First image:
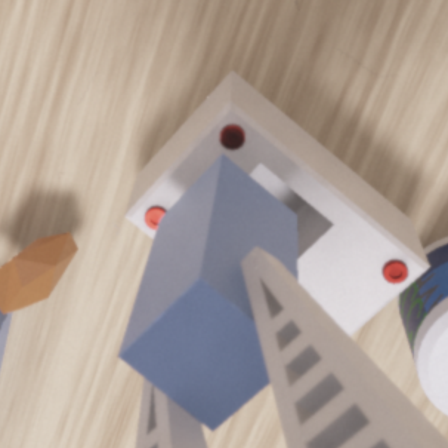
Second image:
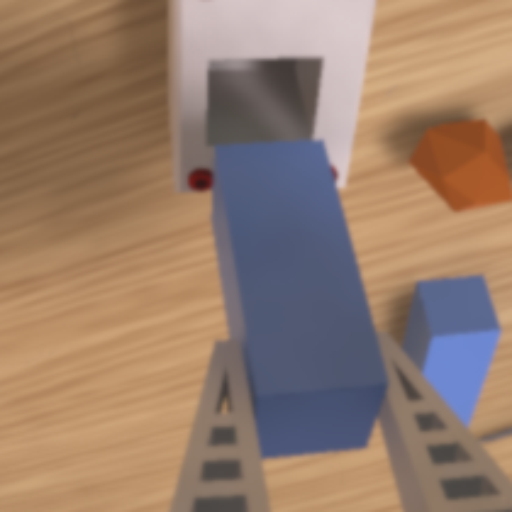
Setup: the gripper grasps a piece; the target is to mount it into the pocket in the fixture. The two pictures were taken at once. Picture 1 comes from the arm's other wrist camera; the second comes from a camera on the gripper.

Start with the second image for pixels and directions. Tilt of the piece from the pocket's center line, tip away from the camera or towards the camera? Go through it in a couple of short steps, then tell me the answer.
Tip at [265, 180]
50 mm back along its center line: [310, 399]
If it were straight, that would be at [300, 396]
The difference has a component of 4.6 px away from the camera
At about 3.21 px/mm, that's 4.6 / 3.21 = 1.4 mm
Its rear end leans asin(1.4 / 50) = 2° that way, so its tip points towards the camera
Final answer: towards
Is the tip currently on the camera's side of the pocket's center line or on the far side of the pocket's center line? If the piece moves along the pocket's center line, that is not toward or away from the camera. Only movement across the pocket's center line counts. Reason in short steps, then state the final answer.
The second image: tip at [265, 180], pocket at [262, 102]
The first image: tip at [227, 216], pocket at [264, 227]
Let g be the gap along the axis, d the offset away from the second image's camera, and s the offset to the right in the second image
s ≈ -2.2 mm
In the second image it looks 14.9 mm out along the axis: 0.65 g + 0.76 d + 0.01 s = 14.9
In the first image it looks -2.6 mm out along the axis: 0.41 g - 0.5 d + 0.76 s = -2.6
Solving: g = 10.6 mm, d = 10.6 mm
Final answer: far side
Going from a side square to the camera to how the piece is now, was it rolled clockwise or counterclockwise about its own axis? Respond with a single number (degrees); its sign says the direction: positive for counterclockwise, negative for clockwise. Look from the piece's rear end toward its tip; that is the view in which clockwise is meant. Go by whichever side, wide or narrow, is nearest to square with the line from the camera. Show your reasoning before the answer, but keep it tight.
Across its tip, its midline runs from [212, 183] to [317, 176]
Square to the camera, that would run from [213, 191] to [317, 169]
So it's rolled about 12° clockwise
Final answer: -12
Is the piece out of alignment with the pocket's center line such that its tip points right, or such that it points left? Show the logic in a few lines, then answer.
Tip at [265, 180]
50 mm back along its center line: [310, 399]
If it were straight, that would be at [300, 396]
The difference has a component of 9.7 px right
At about 6.15 px/mm, that's 9.7 / 6.15 = 1.6 mm
Its rear end leans asin(1.6 / 50) = 2° that way, so its tip points left
Final answer: left
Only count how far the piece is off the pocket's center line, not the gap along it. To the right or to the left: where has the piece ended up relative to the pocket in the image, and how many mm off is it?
To the left, 2.2 mm
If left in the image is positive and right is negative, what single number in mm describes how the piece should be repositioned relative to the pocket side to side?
-2.2 mm
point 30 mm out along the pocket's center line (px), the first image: [266, 290]
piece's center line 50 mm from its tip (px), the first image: [208, 341]
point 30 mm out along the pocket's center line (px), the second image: [283, 214]
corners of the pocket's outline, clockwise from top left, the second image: [208, 59], [323, 57], [312, 143], [205, 146]
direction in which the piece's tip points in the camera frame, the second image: [-0.09, -0.74, 0.67]
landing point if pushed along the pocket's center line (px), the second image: [259, 143]
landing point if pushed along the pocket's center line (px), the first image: [228, 197]
